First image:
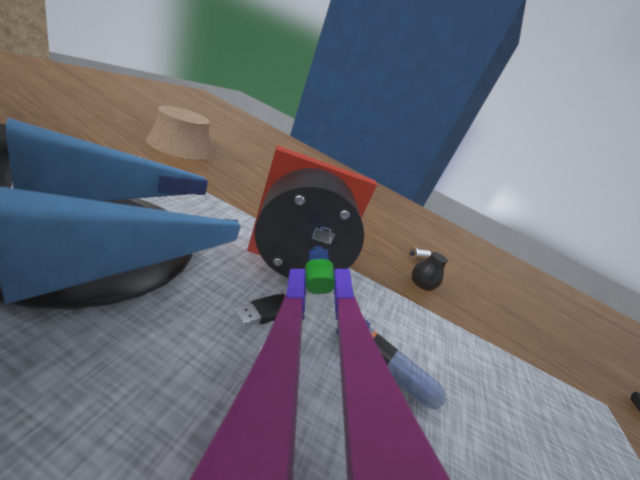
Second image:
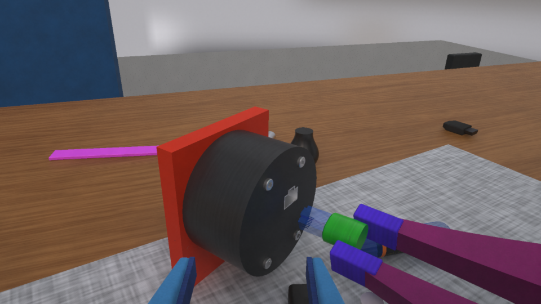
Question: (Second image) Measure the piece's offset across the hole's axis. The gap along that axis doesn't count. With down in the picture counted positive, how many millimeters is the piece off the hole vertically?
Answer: 7 mm
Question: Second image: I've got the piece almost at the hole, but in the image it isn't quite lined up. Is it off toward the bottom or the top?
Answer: bottom
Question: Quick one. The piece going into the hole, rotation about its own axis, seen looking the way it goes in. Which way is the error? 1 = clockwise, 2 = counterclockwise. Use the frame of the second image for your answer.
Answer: 2
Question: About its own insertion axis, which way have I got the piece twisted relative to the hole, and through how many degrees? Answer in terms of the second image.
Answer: Counterclockwise, through 20 degrees.
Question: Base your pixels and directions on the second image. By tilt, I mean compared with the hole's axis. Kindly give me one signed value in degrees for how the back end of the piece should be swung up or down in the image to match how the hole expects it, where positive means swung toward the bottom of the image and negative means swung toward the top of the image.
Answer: +2°
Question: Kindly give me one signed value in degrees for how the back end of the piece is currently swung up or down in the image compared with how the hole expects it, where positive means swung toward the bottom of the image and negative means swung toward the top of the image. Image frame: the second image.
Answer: -2°
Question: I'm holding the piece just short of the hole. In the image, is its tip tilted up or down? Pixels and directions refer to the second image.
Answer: Down
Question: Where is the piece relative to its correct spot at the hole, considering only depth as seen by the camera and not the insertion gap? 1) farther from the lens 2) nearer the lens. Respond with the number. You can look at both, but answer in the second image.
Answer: 1
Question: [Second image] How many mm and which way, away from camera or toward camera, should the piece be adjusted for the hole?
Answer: 5 mm toward the camera.
